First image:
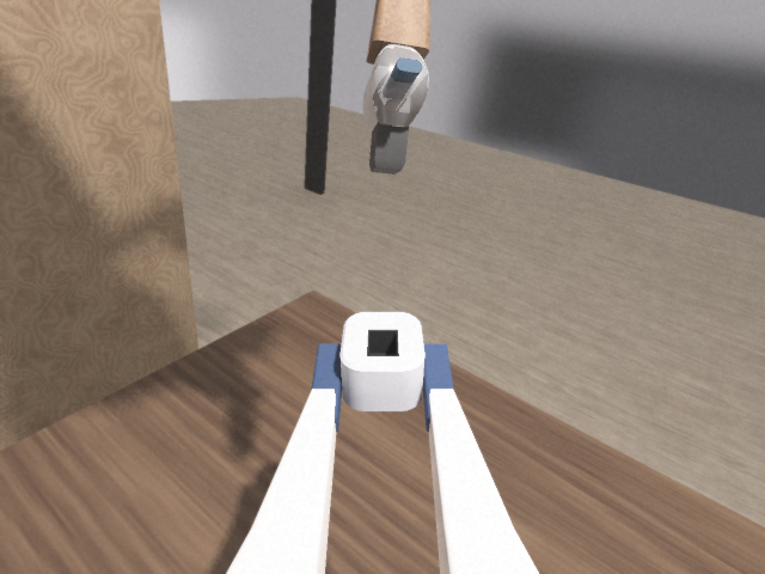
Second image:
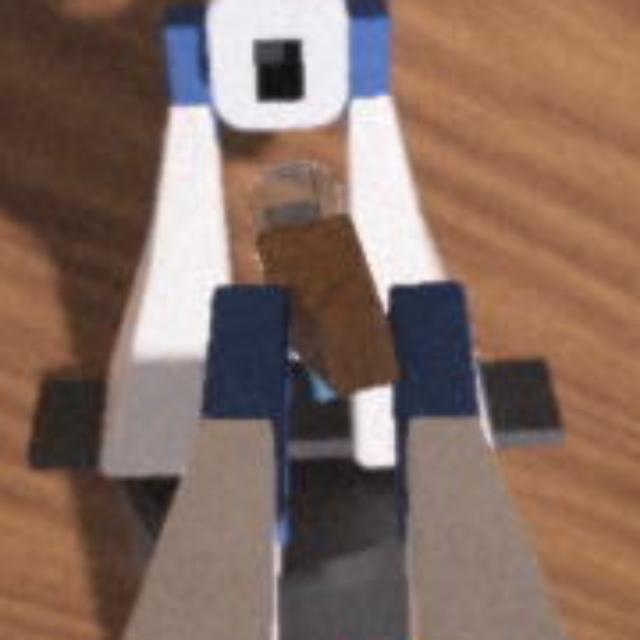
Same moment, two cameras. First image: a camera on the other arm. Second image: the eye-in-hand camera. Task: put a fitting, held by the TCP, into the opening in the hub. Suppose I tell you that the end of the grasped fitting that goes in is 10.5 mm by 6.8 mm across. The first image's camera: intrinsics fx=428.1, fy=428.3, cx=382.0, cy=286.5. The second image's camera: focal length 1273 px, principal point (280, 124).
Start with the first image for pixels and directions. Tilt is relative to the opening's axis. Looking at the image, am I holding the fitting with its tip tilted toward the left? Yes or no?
Yes
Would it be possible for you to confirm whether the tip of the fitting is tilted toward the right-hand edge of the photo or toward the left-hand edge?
It is tilted toward the left-hand edge.
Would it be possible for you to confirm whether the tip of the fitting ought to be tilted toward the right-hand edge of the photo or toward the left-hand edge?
It ought to be tilted toward the right-hand edge.
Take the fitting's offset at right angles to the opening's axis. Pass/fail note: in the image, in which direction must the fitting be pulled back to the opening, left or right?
Left
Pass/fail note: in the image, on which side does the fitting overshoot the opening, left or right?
Right
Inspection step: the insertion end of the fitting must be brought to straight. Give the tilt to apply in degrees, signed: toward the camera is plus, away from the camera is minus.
-23°
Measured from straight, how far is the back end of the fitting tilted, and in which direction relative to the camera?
23°, away from the camera
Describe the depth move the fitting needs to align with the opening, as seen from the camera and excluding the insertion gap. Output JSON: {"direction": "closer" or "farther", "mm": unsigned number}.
{"direction": "farther", "mm": 2}
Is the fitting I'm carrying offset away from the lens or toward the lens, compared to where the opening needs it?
It's offset toward the lens.
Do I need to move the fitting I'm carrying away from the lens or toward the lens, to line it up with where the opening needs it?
I need to move it away from the lens.
